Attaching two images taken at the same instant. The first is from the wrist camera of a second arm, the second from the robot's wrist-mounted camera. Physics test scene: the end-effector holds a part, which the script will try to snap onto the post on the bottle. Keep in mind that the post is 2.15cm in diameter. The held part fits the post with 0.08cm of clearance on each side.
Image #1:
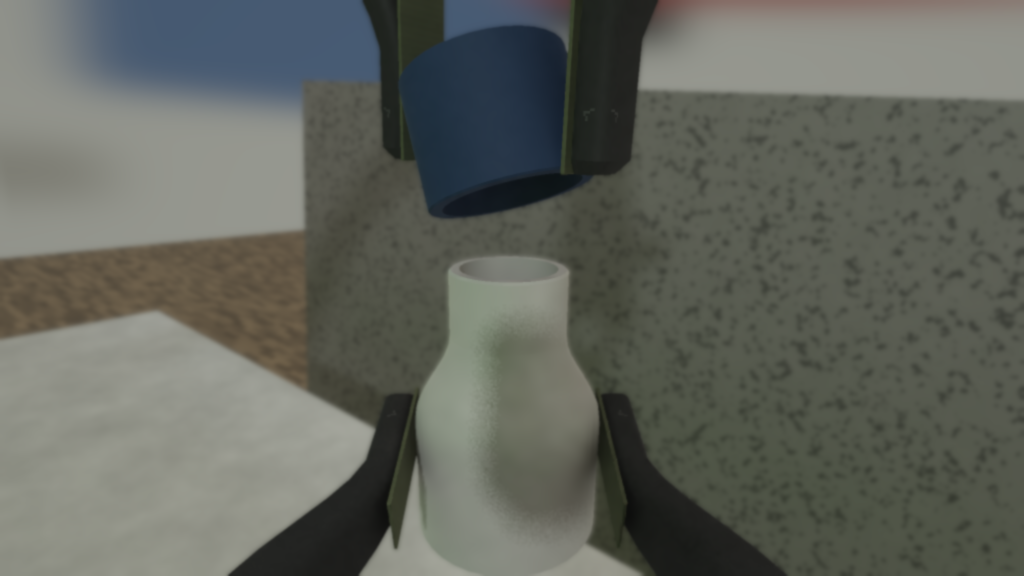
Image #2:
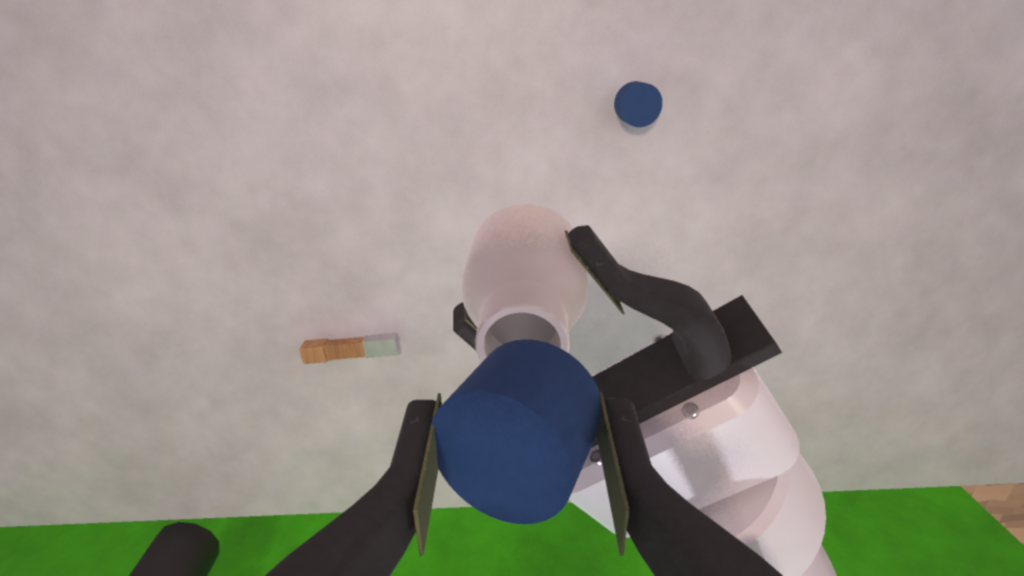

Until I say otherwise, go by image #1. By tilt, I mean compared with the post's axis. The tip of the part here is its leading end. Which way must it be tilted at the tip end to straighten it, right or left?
left
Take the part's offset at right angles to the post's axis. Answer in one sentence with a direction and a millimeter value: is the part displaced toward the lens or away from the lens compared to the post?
It is displaced 5.6 mm toward the lens.
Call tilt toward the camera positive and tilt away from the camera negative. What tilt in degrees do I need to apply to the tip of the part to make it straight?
-16.1°
